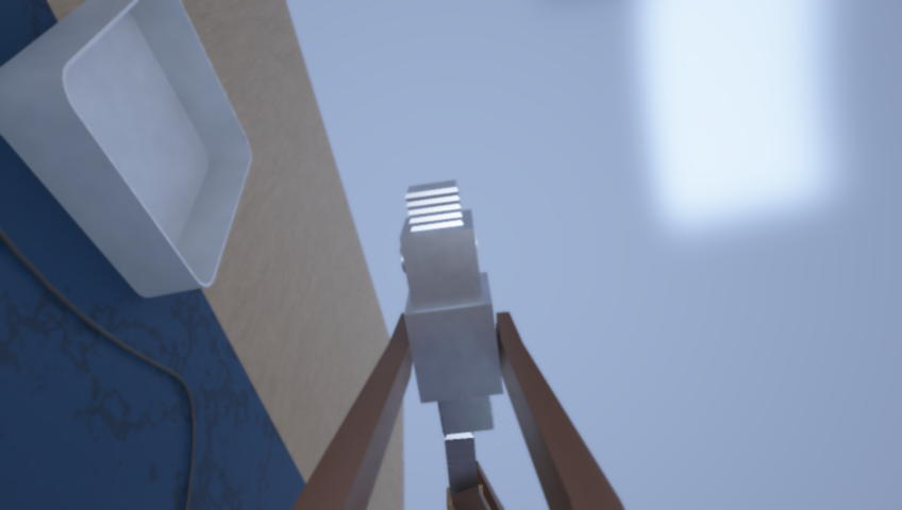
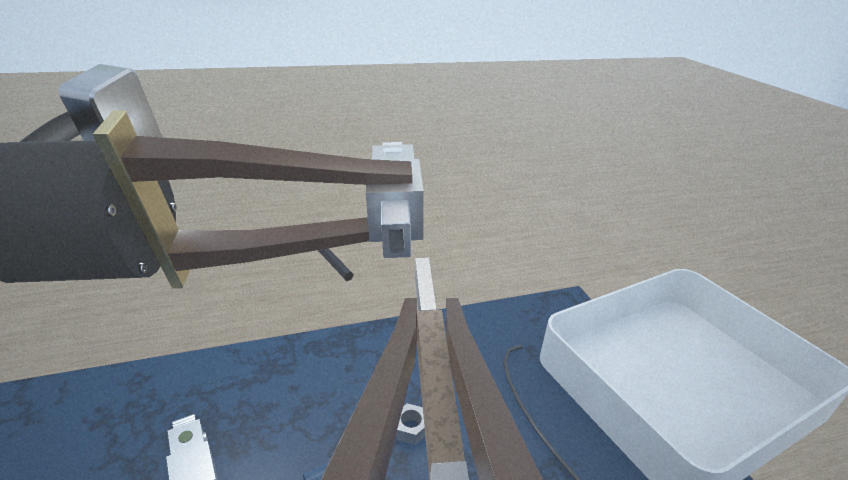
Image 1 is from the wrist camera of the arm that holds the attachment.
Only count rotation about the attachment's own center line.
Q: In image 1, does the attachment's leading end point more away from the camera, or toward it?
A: Away
